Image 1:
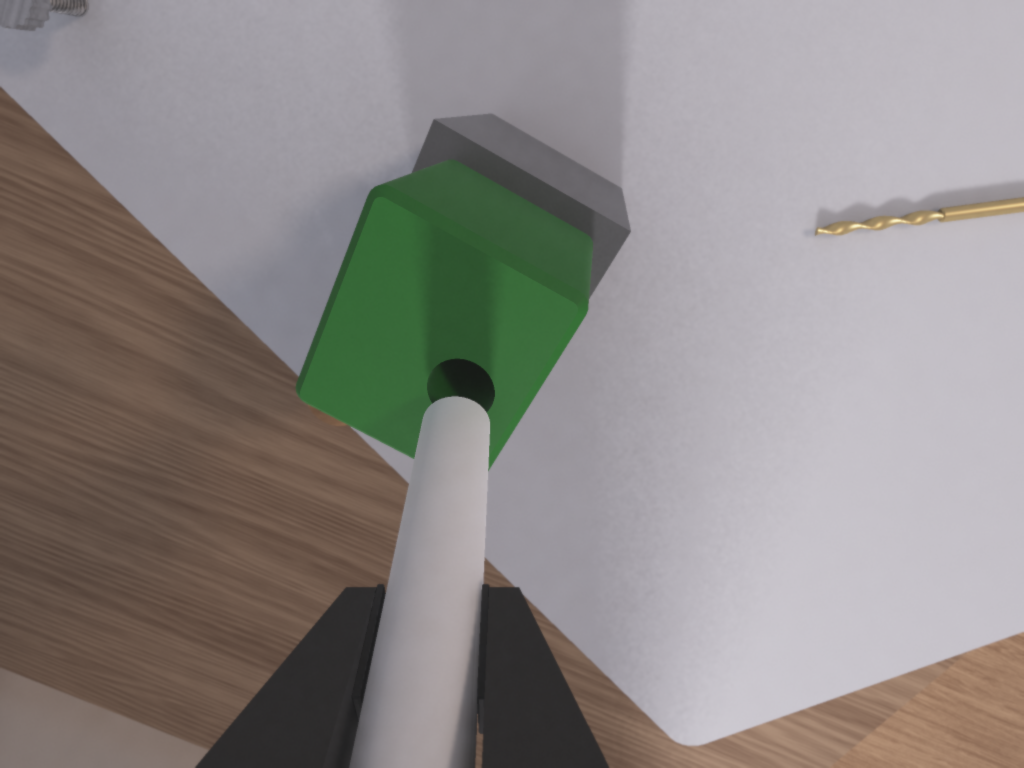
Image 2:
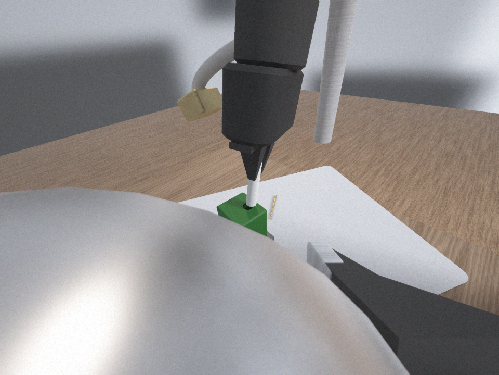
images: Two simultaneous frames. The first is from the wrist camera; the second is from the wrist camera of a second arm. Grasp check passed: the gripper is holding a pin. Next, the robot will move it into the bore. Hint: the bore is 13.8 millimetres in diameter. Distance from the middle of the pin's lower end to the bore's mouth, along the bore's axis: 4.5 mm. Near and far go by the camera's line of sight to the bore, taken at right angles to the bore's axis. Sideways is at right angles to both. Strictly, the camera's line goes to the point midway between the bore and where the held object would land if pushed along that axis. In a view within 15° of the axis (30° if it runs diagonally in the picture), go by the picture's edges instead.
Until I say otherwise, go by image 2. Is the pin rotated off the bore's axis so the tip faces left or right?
left

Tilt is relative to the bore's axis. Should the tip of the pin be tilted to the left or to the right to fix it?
The tip should be tilted to the right.

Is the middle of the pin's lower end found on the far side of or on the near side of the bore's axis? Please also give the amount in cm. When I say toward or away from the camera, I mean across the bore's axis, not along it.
near side, 0.2 cm

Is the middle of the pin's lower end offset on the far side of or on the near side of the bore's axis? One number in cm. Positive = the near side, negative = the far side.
0.2

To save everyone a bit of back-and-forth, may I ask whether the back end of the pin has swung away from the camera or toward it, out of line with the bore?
Away

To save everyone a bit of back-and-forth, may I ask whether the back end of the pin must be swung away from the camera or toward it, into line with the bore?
Toward

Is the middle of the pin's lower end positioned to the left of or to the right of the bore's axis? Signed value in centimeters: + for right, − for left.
0.4

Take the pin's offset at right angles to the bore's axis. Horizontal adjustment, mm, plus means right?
-4 mm
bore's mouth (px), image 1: (460, 390)
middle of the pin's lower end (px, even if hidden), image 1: (456, 421)
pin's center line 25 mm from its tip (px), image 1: (444, 515)
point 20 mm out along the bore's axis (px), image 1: (434, 443)
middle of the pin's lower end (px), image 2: (251, 204)
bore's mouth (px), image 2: (248, 206)
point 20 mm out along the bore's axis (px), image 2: (246, 193)
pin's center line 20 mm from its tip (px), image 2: (252, 190)
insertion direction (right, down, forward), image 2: [0.07, 0.79, 0.61]
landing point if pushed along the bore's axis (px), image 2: (251, 206)
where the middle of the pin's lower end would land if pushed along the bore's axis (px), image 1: (461, 410)

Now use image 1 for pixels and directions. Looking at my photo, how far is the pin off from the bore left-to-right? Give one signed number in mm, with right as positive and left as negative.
+2 mm

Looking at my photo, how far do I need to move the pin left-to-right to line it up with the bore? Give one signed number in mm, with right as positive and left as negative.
-2 mm

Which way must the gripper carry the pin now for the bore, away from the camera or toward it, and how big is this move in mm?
Toward the camera, 4 mm.

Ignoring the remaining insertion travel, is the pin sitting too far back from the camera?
Yes.
